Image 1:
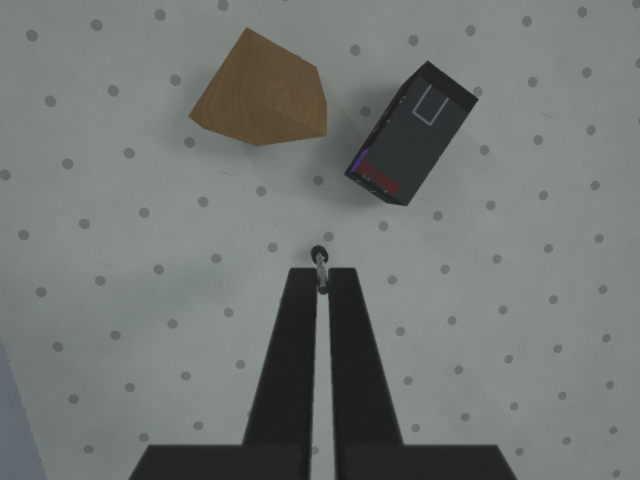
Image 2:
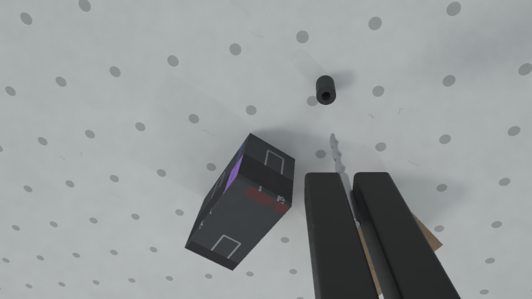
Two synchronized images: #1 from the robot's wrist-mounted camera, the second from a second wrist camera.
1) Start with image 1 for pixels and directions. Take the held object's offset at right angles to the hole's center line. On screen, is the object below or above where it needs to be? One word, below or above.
above

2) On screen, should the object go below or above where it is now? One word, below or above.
below

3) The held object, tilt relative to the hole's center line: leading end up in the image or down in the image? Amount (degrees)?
Up, 3°

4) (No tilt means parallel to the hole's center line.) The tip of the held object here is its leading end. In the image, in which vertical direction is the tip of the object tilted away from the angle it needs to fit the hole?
Up

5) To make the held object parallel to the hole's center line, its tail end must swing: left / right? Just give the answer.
Right

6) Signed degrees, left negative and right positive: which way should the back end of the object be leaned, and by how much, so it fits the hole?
+3°
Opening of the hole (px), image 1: [320, 257]
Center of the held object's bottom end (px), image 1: [320, 256]
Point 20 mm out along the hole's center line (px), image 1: [323, 264]
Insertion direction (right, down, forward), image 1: [-0.08, -0.14, 0.99]
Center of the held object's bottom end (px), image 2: [333, 137]
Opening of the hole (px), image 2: [326, 96]
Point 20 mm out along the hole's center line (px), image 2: [327, 115]
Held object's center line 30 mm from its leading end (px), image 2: [343, 178]
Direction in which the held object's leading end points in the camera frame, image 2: [0.05, -0.49, 0.87]
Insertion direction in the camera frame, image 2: [0.10, -0.53, 0.84]
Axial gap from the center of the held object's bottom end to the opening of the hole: 28.3 mm
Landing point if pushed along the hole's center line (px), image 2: [329, 107]
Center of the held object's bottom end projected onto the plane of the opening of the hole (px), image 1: [316, 247]

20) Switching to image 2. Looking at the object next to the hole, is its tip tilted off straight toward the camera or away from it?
Its tip is tilted off away from the camera.

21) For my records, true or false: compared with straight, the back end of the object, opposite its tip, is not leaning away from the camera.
True
